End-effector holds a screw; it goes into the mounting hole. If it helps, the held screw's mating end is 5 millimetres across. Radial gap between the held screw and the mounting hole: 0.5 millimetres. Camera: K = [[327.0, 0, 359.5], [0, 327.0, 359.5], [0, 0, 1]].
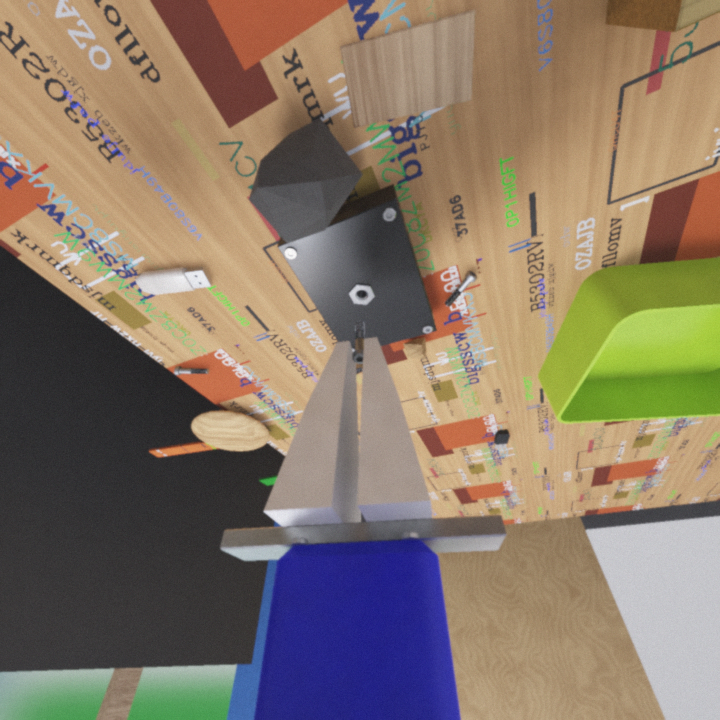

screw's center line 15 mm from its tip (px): (360, 342)
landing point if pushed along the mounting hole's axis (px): (360, 295)
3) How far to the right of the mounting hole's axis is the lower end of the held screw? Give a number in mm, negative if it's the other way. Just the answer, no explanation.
-1
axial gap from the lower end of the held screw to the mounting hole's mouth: 26 mm
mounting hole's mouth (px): (361, 295)
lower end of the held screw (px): (360, 323)
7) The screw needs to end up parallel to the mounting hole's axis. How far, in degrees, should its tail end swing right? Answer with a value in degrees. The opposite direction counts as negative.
0.0
